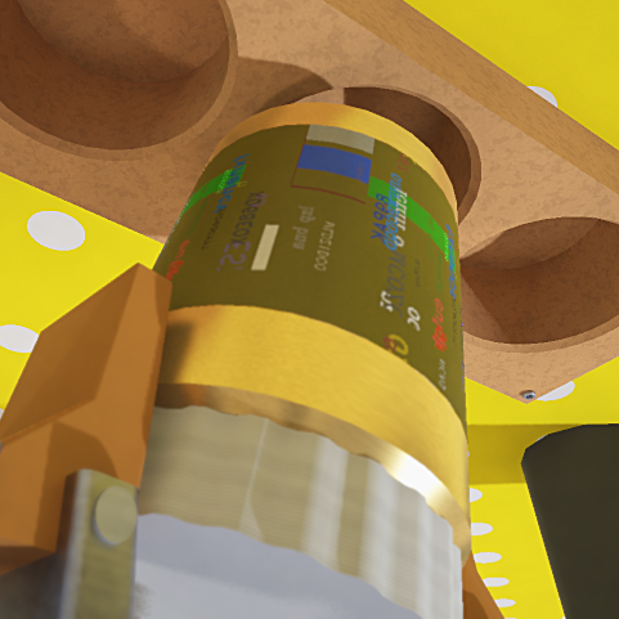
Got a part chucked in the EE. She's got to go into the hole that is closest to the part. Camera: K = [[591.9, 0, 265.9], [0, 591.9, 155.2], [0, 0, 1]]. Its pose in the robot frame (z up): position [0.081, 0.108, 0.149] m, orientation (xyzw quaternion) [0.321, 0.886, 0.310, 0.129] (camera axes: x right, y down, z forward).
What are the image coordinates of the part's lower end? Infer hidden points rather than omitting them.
(325, 206)
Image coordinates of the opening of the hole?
(353, 189)
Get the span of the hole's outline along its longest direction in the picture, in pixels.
236
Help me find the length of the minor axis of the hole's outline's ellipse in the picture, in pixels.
172
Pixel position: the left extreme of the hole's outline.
(239, 199)
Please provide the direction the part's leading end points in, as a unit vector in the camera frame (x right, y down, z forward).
[0.23, -0.57, 0.79]
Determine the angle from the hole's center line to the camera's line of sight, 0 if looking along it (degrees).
42.7
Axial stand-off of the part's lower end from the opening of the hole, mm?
12.8 mm
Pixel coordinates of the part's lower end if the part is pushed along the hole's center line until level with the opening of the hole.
(323, 170)
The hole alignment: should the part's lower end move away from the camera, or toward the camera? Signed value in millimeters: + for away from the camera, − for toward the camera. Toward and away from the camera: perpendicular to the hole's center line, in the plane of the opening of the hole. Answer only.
+7.3
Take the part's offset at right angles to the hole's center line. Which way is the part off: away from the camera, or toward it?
toward
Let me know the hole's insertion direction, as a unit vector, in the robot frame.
[0.00, 0.00, -1.00]
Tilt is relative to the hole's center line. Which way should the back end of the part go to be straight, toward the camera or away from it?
Away from the camera, by 4.7°.
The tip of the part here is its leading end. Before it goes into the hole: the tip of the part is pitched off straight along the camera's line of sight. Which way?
Away from the lens
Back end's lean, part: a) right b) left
b
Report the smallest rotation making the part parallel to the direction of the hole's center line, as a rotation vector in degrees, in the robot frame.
[-10, -7, 0]
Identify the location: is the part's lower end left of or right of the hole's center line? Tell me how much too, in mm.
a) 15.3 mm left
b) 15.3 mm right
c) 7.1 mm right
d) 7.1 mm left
d
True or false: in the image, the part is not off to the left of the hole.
False
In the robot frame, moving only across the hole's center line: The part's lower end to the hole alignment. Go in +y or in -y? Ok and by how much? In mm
9.9 mm +y
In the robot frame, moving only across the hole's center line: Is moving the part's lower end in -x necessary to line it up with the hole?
yes
